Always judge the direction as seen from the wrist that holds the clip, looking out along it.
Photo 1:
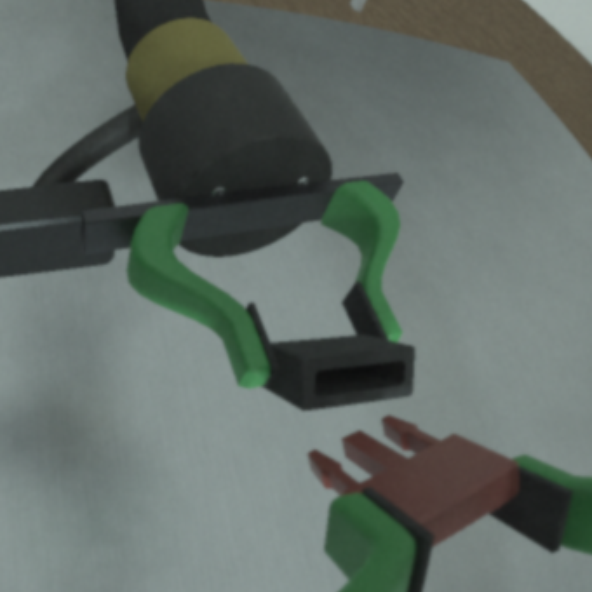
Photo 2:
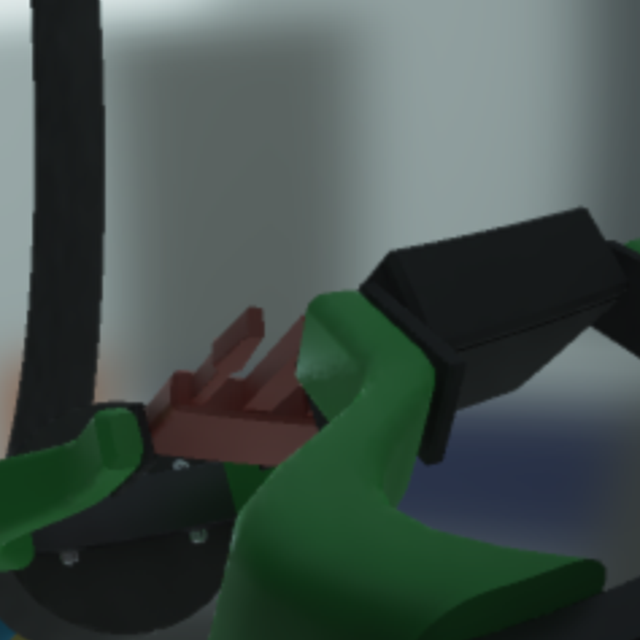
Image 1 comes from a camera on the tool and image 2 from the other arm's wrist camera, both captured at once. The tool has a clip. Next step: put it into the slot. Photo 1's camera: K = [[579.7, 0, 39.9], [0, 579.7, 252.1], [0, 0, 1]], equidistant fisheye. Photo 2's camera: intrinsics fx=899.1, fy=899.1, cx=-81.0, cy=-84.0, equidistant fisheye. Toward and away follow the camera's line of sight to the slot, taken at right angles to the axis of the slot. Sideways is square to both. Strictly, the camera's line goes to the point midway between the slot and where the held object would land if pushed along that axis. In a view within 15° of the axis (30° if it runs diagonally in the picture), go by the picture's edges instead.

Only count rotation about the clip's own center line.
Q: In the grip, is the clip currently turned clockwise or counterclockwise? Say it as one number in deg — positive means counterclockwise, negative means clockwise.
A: 17
